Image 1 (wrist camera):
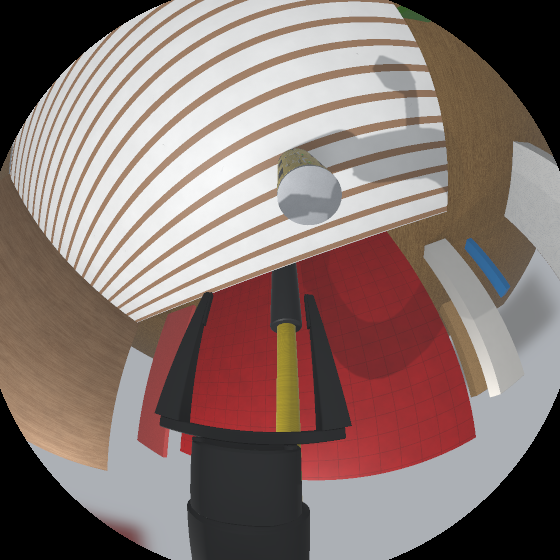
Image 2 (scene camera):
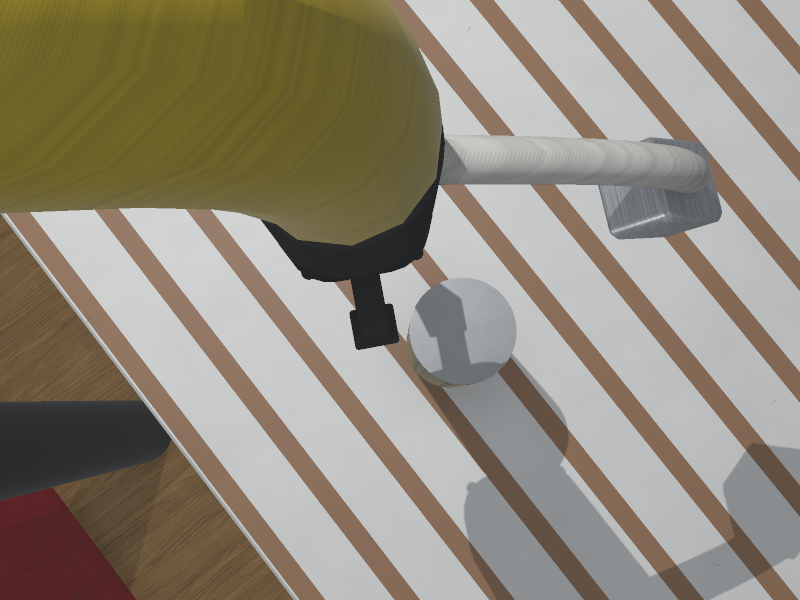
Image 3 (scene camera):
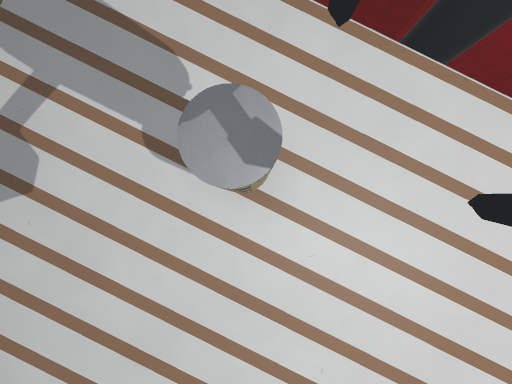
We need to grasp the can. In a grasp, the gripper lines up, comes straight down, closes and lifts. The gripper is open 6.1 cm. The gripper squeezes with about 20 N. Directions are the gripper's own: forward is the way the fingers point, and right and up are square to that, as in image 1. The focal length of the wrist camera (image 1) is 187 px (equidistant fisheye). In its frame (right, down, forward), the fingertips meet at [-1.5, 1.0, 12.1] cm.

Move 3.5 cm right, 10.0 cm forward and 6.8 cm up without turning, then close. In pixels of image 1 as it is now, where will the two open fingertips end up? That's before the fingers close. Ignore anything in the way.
[270, 157] and [336, 163]

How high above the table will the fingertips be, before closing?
10.1 cm

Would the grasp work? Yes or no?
No

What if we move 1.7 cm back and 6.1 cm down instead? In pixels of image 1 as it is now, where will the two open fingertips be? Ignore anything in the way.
[226, 352] and [296, 354]

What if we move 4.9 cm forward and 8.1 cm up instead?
[213, 153] and [308, 152]

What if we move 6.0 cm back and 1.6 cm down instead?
[203, 387] and [307, 392]

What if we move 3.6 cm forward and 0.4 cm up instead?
[222, 255] and [300, 256]
